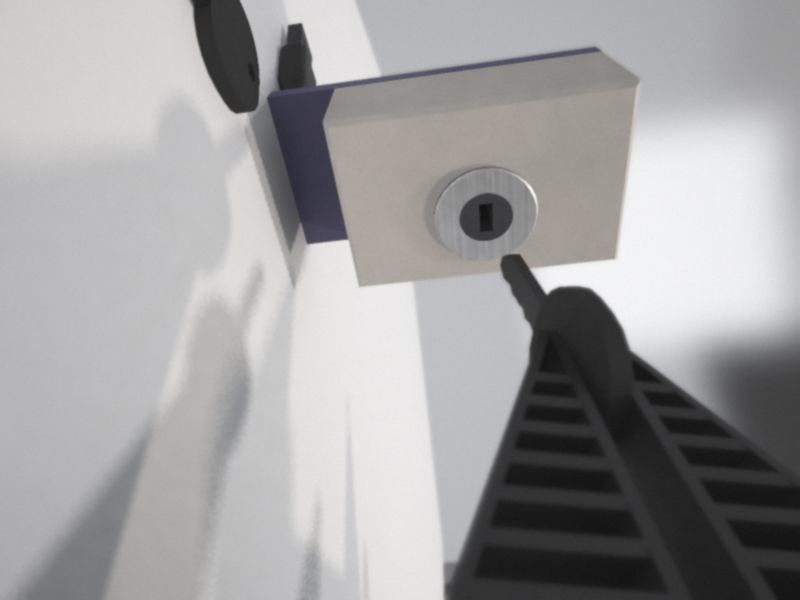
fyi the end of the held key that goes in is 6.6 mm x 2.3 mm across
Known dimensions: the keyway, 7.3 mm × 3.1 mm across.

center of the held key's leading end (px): [506, 260]
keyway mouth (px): [486, 217]
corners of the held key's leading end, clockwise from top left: [501, 256], [512, 256], [510, 264], [500, 264]
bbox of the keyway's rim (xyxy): [478, 202, 493, 232]
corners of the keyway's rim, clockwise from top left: [478, 204], [492, 202], [493, 230], [480, 232]
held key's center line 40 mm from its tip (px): [592, 401]
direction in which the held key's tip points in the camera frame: [-0.15, -0.56, 0.81]
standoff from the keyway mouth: 19.1 mm
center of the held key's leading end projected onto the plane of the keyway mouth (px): [493, 217]
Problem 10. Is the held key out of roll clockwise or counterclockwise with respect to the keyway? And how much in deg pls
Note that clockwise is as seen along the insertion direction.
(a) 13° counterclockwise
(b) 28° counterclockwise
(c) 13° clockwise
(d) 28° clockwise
c
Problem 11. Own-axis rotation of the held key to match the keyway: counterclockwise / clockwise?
counterclockwise
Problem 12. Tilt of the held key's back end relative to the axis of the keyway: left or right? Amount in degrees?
right, 8°
